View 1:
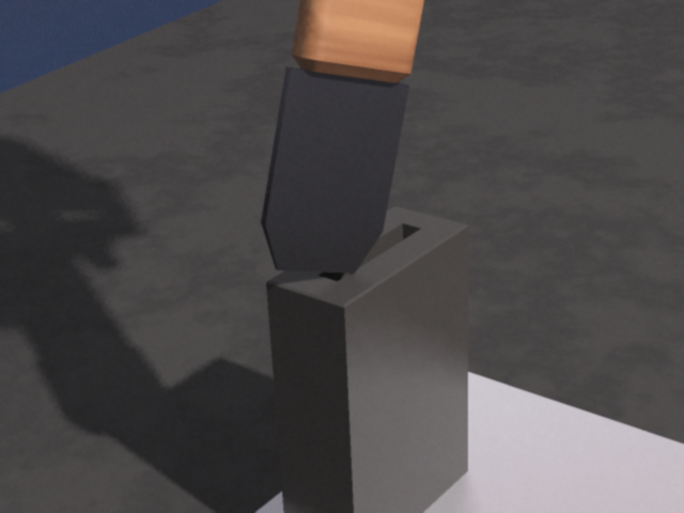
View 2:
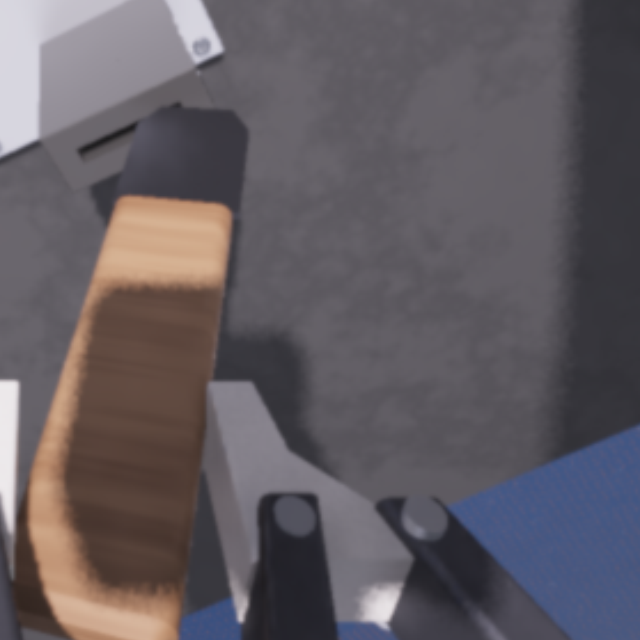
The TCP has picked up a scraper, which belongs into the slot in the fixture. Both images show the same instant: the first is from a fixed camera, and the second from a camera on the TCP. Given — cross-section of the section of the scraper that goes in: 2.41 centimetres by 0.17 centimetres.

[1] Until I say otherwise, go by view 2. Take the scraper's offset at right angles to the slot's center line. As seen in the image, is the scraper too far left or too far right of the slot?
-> Too far right
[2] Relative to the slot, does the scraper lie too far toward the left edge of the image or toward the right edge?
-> It lies too far toward the right edge.
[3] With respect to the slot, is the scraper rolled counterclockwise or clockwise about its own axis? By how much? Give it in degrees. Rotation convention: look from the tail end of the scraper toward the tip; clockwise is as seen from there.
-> clockwise, 22.3°
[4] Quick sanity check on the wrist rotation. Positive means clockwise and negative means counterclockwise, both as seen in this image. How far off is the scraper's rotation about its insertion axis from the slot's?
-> 22.3°
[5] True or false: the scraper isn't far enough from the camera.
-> True
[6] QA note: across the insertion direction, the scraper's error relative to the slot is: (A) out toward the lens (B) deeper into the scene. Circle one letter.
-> A
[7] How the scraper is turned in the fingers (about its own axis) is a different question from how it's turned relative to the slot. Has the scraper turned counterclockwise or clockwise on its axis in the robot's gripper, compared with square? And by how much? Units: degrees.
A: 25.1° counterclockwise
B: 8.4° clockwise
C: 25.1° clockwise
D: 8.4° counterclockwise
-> D
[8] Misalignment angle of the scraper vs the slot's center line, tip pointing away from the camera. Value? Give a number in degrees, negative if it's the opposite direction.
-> -1.8
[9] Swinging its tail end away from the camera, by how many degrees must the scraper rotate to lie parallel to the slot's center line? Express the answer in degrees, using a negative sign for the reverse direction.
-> -1.8
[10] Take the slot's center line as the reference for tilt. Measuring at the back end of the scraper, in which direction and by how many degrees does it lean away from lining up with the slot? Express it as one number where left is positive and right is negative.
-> +18.4°
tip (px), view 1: [315, 271]
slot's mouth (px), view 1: [371, 251]
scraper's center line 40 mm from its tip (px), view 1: [355, 43]
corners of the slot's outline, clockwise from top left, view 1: [317, 275], [402, 223], [421, 228], [337, 281]
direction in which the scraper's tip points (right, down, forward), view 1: [-0.17, 0.97, 0.19]
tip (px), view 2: [197, 109]
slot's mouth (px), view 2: [131, 133]
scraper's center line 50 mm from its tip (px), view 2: [161, 268]
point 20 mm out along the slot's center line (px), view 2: [141, 179]
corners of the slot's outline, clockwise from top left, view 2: [75, 149], [179, 101], [187, 116], [84, 163]
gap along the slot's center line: 2.6 mm
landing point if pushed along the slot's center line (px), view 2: [195, 104]
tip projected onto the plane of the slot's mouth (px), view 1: [316, 284]
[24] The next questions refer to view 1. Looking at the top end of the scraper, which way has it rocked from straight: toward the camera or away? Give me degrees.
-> Away from the camera, 13.9°
